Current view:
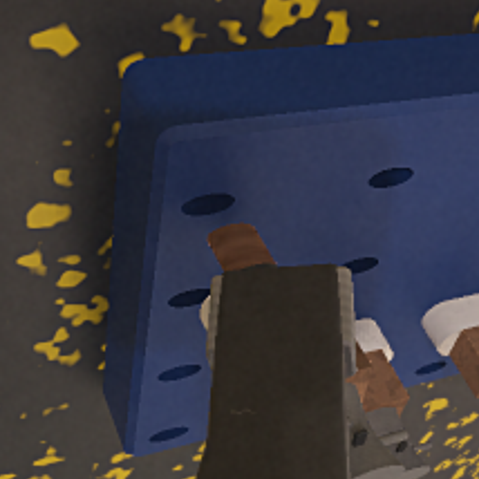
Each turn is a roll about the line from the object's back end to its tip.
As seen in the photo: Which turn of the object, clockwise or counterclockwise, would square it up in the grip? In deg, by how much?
Counterclockwise, 15°
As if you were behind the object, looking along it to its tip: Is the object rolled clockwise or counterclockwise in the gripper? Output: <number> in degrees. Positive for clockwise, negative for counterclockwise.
+15
